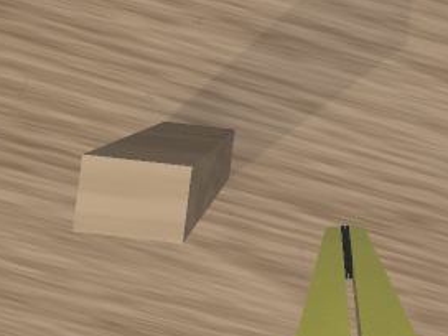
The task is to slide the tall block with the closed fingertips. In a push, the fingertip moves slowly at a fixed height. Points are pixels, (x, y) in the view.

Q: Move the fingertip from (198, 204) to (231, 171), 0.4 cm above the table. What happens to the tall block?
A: It slides, and turns counterclockwise by about 15° (seen from above).
